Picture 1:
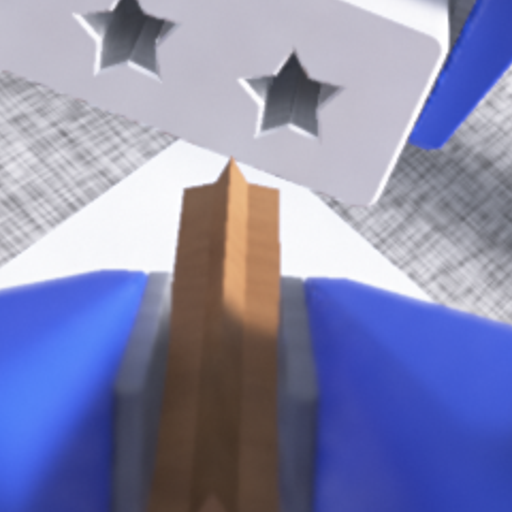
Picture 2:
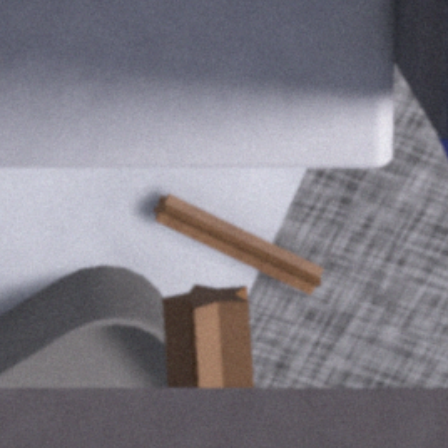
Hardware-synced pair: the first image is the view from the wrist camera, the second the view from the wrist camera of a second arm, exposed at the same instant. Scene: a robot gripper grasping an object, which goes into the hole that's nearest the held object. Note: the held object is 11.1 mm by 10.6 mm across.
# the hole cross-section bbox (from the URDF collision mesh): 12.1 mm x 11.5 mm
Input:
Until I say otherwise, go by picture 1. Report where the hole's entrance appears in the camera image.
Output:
[290, 99]

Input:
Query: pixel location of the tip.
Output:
[231, 202]

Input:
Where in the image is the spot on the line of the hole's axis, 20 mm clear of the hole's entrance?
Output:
[274, 171]

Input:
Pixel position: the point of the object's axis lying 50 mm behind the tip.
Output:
[219, 423]

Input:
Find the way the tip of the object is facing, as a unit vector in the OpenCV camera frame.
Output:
[0.00, -0.43, 0.90]

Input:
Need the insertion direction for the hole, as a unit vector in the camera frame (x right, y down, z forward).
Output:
[0.10, -0.50, 0.86]

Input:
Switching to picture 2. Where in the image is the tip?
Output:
[209, 295]

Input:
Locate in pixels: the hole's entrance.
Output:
[240, 130]

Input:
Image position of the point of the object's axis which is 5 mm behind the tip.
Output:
[211, 335]

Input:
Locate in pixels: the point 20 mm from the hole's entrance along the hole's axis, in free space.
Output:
[238, 293]

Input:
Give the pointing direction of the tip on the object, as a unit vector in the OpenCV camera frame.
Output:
[-0.06, -1.00, -0.02]

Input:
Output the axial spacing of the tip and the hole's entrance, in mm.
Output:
22.2 mm

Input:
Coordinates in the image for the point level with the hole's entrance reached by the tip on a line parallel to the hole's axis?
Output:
[210, 120]

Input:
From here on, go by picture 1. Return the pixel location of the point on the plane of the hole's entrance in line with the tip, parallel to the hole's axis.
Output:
[253, 121]

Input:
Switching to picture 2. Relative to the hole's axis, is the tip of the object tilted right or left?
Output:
Left

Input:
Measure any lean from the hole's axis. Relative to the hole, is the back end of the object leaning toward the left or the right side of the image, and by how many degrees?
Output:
Toward the right side, 4 degrees

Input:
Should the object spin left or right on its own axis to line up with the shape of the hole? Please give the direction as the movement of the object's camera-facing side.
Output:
Right

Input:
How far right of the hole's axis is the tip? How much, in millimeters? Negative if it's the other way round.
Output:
-3.5

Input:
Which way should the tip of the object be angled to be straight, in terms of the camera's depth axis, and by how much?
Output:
Toward the camera, 7°

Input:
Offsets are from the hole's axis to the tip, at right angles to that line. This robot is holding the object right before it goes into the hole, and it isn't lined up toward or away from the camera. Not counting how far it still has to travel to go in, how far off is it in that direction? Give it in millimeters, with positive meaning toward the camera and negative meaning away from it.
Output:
-4.5 mm

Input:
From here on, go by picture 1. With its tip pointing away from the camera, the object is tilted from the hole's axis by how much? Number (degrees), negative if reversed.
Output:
6

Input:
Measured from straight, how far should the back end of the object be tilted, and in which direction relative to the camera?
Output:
6°, away from the camera

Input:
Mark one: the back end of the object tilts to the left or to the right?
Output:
right

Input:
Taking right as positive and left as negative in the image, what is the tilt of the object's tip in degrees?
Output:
-5°
